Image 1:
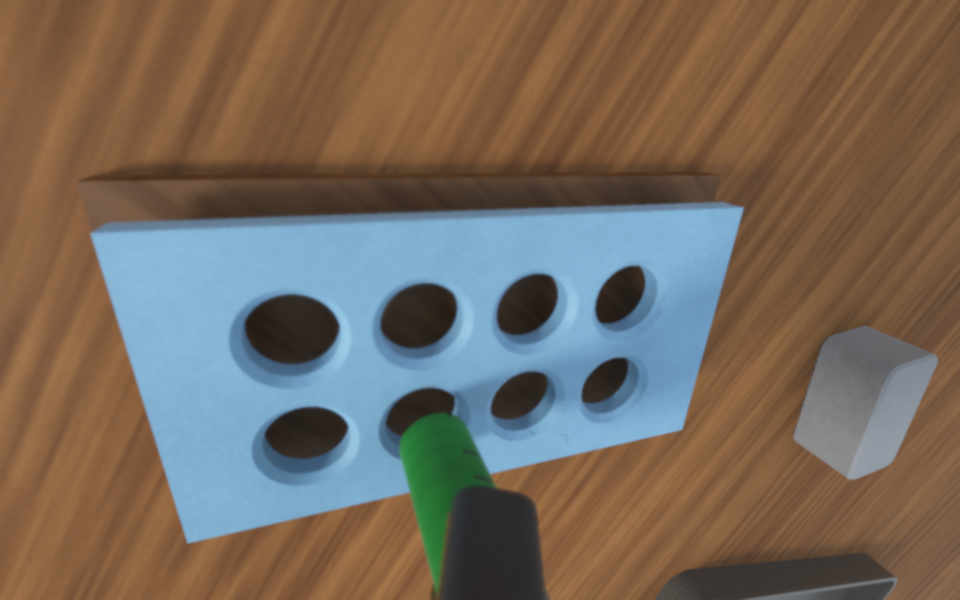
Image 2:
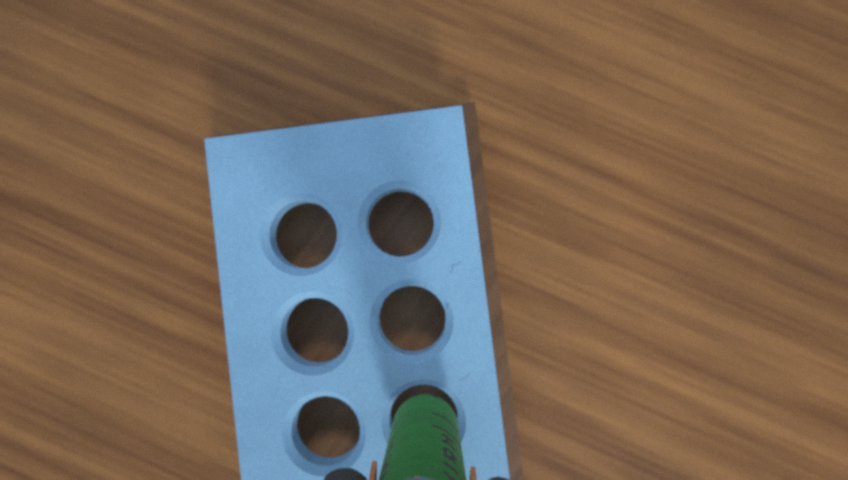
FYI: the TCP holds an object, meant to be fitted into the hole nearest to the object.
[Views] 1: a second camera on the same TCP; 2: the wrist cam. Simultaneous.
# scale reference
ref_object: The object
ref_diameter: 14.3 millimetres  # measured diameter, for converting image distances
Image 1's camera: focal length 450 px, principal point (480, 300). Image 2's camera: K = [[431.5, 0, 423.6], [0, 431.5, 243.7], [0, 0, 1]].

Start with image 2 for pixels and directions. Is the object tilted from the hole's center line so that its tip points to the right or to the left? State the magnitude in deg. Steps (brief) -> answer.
Tip at (425, 426)
20 mm back along its center line: (423, 471)
If it were straight, that would be at (423, 472)
The difference has a component of 0.2 px to the left
At about 5.8 px/mm, that's 0.2 / 5.8 = 0.0 mm
Its tail end leans asin(0.0 / 20) = 0° that way
Answer: 0°

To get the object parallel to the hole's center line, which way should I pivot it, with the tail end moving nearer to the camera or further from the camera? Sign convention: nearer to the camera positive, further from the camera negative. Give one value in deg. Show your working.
If it were straight, the object would be seen about 21° from end-on
It's seen about 21° from end-on
Its tail end leans 21 - 21 = 0°
Answer: 0

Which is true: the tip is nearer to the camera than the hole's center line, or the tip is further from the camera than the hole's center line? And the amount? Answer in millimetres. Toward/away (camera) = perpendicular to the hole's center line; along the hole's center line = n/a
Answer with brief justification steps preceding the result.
Image 2: tip at (425, 426), hole at (423, 422)
Image 1: tip at (434, 441), hole at (425, 424)
Let g be the gap along the axis, d the offset away from image 2's camera, and s the offset to the right in image 2
s ≈ 0.4 mm
In image 2 it looks 1.0 mm out along the axis: 0.35 g + 0.94 d - 0.01 s = 1.0
In image 1 it looks 3.7 mm out along the axis: 0.65 g - 0.32 d + 0.69 s = 3.7
Solving: g = 4.9 mm, d = -0.8 mm
Answer: Nearer, 0.8 mm

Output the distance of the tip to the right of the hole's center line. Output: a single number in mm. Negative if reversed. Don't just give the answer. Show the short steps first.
Tip at (425, 426), hole at (423, 422)
Gap along the axis ≈ 4.8 mm
Pushed straight in, it lands at (425, 418)
Its miss has a component of 1.9 px to the right
Scale that way ≈ 4.35 px/mm
Offset = 1.9 / 4.35 = 0.4 mm
Answer: 0.4
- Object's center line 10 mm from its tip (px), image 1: (447, 477)
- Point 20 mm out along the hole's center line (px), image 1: (451, 498)
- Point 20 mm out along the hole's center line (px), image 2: (421, 463)
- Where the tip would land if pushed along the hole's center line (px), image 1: (428, 426)

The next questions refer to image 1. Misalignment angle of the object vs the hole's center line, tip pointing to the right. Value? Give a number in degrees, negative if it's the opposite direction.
0
